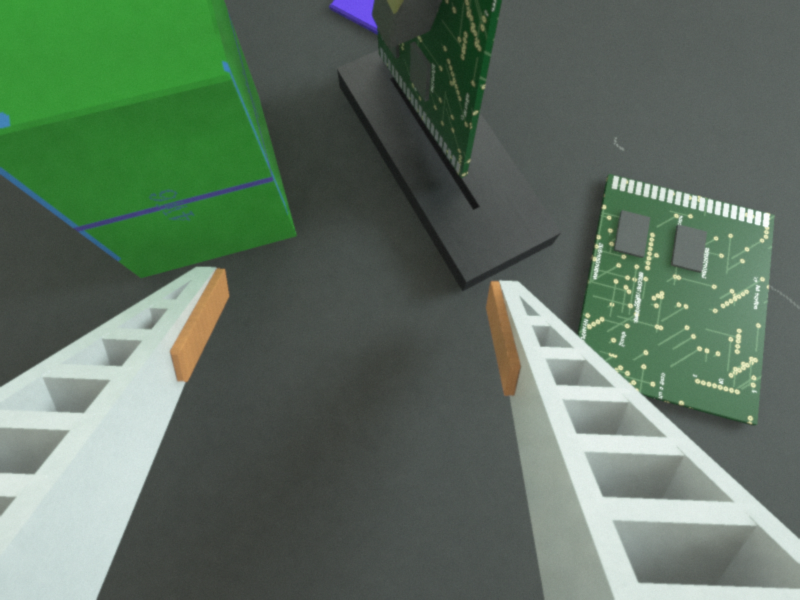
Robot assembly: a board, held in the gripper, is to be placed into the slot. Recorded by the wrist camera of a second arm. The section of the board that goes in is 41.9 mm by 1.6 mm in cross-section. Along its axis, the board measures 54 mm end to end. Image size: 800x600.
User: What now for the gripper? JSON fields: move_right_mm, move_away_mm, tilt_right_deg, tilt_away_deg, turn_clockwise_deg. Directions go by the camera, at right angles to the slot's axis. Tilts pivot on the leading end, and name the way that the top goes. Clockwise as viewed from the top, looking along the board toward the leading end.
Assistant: {"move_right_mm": 3.8, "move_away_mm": -5.9, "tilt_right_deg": 2, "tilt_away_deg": -2, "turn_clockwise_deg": 0}

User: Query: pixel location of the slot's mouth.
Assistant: (433, 140)

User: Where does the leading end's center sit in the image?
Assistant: (420, 112)

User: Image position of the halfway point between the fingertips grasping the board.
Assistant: (427, 10)

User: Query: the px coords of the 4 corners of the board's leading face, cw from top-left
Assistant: (379, 55), (384, 53), (466, 175), (460, 178)

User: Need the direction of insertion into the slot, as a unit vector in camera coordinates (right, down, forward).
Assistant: [-0.02, 0.29, 0.96]

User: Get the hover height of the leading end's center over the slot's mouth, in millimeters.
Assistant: 2

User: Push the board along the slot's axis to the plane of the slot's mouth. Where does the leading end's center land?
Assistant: (420, 118)

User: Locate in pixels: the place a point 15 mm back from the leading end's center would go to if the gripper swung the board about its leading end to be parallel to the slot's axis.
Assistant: (424, 70)
